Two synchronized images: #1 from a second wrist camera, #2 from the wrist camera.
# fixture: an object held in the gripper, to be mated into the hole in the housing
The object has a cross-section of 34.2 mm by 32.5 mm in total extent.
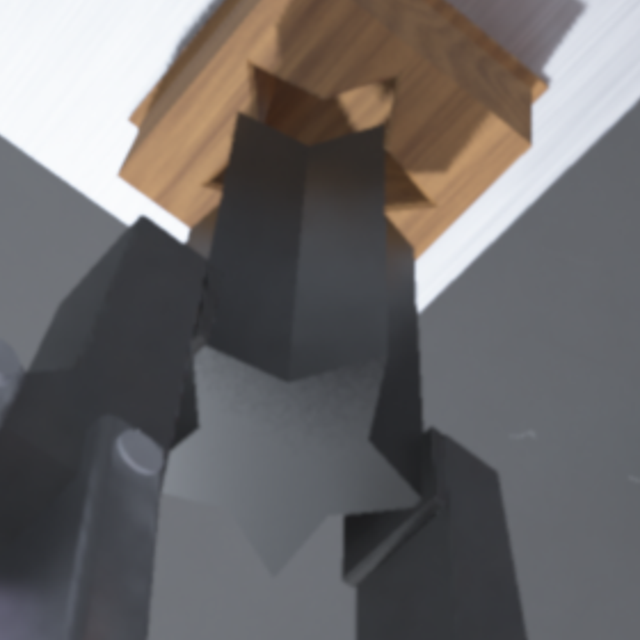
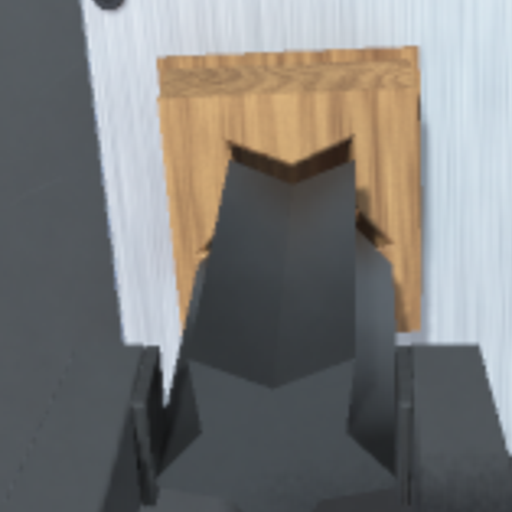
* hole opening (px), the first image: (320, 161)
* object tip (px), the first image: (304, 206)
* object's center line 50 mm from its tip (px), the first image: (287, 393)
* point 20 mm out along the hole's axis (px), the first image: (305, 224)
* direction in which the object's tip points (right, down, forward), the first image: [-0.01, -0.50, 0.86]
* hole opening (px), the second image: (295, 220)
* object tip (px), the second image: (294, 237)
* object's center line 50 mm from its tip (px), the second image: (279, 397)
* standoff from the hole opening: 12.3 mm
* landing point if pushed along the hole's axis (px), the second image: (294, 211)
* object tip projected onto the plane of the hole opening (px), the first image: (313, 168)
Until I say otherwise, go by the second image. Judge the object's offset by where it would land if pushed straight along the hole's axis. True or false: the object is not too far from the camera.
True
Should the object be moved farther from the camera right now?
Yes
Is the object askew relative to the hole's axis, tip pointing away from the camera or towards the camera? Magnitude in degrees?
towards, 5°
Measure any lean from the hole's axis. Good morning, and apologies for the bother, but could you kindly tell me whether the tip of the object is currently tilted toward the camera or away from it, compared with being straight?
Toward
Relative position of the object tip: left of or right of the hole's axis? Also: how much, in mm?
left, 0.1 mm
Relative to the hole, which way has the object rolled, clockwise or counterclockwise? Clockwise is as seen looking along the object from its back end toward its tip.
clockwise
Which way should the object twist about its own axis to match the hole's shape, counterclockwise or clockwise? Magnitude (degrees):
counterclockwise, 2°
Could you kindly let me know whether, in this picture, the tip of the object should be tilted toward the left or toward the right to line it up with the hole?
The tip should be tilted toward the left.
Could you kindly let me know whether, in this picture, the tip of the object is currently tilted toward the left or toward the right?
The tip is tilted toward the right.
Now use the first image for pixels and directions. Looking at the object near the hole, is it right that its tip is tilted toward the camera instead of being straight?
No
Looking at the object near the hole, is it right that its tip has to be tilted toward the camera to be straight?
Yes
